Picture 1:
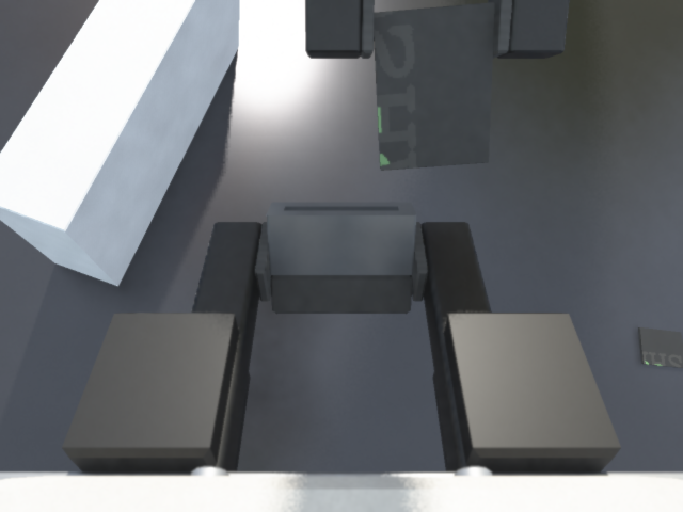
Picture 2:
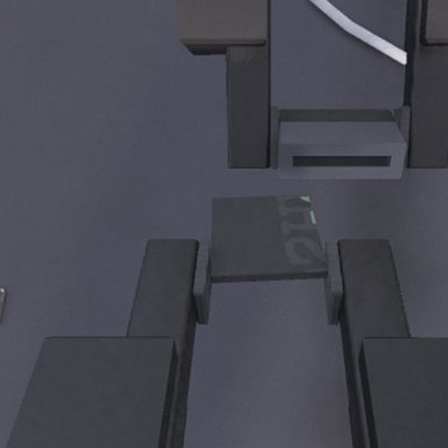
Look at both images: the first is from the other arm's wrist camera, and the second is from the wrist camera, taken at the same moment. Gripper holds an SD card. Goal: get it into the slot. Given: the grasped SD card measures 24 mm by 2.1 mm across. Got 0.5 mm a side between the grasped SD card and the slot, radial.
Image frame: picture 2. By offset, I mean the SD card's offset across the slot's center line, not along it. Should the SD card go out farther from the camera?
No
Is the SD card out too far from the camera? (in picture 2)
Yes
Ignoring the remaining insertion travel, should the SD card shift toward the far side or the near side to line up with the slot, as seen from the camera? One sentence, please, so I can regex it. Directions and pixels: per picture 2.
It should shift toward the near side.
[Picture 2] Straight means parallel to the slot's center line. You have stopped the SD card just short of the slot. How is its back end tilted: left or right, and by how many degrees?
Right, 4.4°
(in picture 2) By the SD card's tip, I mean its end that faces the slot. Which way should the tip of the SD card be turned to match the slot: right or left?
Right
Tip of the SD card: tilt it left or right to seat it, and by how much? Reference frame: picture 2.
Right by 4.4°
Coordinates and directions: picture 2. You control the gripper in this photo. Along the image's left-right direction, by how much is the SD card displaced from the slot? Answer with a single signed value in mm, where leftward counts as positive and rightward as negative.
+21.3 mm
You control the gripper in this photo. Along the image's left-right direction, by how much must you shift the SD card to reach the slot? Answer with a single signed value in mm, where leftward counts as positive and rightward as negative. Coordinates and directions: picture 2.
-21.3 mm
